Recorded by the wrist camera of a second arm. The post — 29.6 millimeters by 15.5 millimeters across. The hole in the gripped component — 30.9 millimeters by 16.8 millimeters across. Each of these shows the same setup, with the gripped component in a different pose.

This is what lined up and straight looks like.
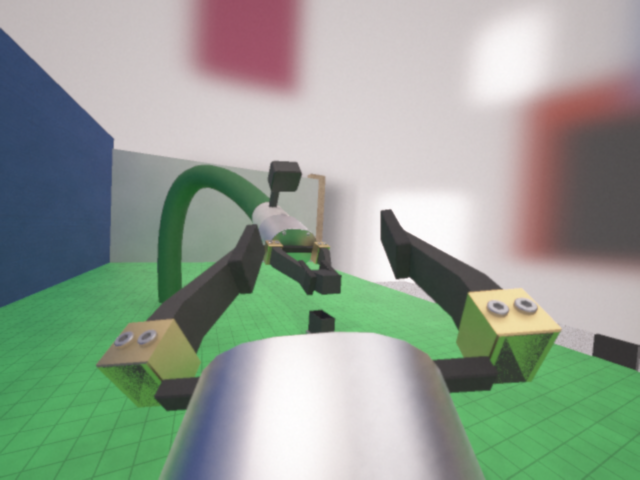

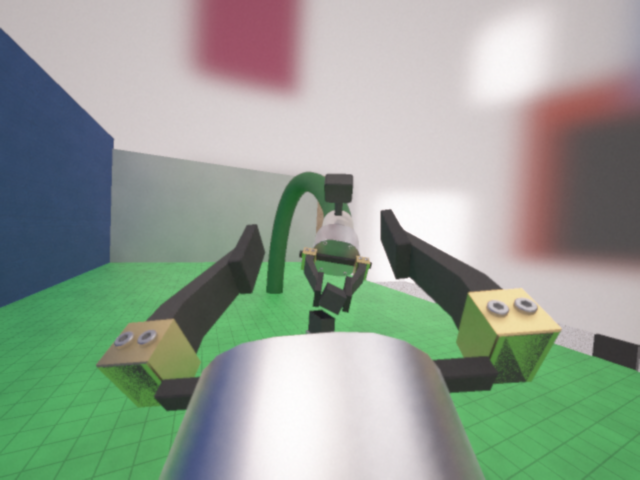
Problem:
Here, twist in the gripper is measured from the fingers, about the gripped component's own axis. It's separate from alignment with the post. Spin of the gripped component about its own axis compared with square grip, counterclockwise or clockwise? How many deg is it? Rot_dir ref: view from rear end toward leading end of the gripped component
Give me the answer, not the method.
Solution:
0°
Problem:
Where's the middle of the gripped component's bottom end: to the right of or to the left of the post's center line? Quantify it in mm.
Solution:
Right, 6.5 mm
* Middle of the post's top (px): (321,314)
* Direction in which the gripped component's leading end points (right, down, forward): [-0.44, 0.90, 0.04]
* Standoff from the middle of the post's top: 9.4 mm

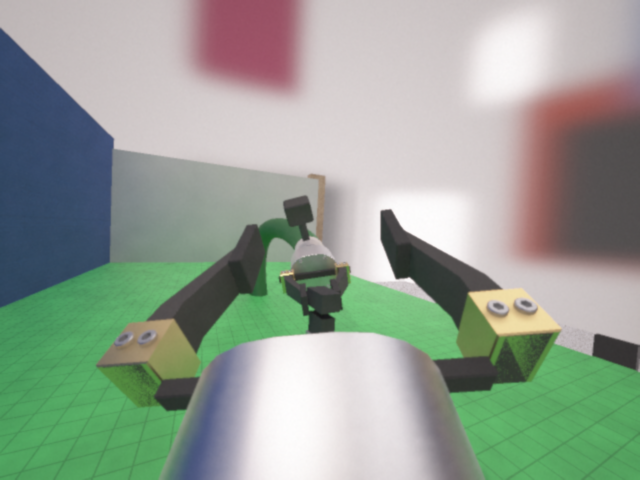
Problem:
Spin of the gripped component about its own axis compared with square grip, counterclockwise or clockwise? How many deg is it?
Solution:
Counterclockwise, 23°
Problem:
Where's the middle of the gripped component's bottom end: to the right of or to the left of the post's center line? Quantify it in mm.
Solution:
Right, 0.4 mm
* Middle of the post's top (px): (321,314)
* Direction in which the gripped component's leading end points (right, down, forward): [-0.05, 1.00, 0.04]
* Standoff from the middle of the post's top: 6.9 mm
